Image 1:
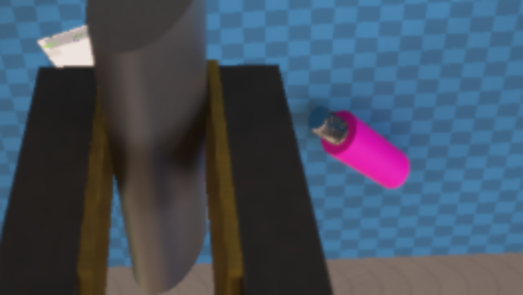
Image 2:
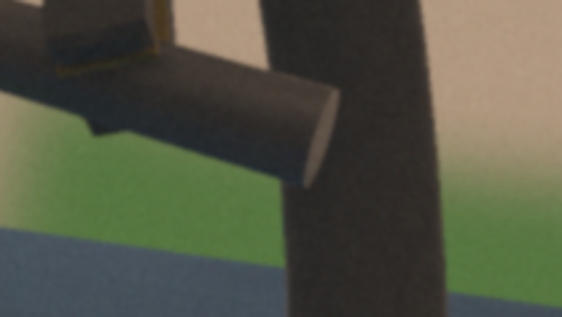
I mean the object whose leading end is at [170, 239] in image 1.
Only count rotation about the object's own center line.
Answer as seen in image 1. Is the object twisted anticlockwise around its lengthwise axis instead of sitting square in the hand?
No
